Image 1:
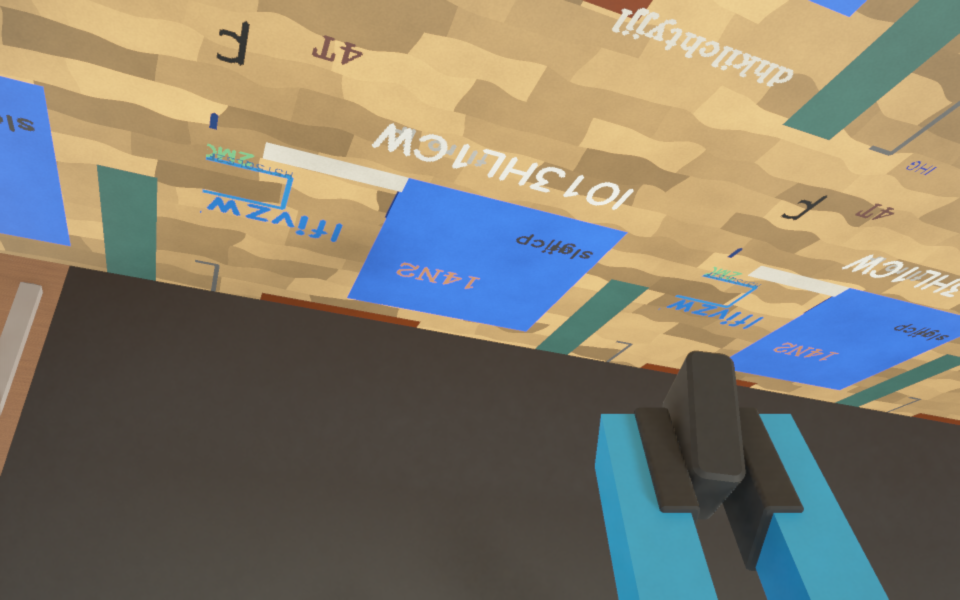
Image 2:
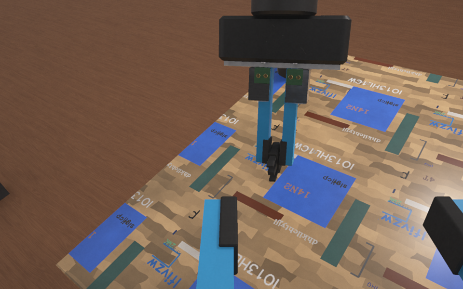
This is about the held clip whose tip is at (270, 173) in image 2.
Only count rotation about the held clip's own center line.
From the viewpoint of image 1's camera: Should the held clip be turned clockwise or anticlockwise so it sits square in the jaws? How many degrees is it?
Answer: 7° anticlockwise
